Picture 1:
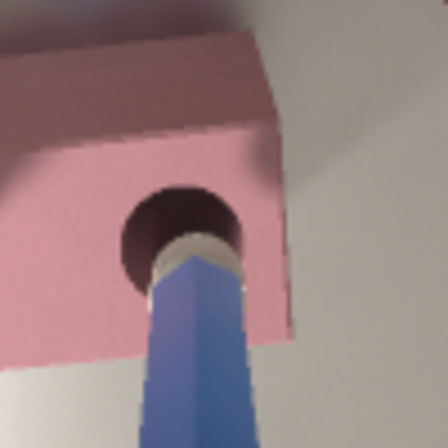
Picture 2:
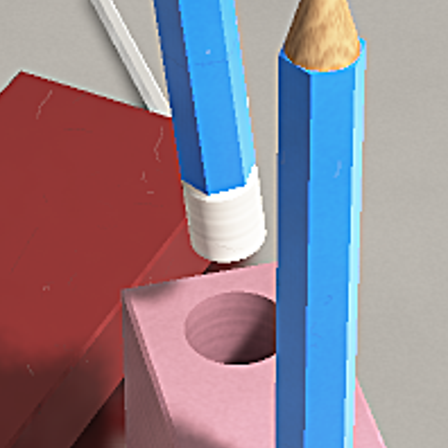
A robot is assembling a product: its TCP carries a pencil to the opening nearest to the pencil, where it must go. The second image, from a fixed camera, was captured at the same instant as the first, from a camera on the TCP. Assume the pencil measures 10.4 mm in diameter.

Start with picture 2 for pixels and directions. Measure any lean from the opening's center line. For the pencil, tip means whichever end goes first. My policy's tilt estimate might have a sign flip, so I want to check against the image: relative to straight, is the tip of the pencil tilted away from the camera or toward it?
The tip is tilted away from the camera.
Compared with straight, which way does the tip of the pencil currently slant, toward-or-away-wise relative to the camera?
Away from the camera
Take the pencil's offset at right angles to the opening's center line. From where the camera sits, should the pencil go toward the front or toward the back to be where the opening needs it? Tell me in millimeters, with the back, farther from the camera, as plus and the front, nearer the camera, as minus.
-1.2 mm
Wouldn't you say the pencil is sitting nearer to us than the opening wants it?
No
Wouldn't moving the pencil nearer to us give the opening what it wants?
Yes
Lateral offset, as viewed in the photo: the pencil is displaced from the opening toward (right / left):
Left
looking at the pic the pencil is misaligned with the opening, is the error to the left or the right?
to the left
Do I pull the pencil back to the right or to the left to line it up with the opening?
right
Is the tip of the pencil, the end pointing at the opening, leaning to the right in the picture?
Yes
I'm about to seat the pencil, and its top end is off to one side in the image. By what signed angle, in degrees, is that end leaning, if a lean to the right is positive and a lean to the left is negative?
-6°
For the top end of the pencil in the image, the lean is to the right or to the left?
left
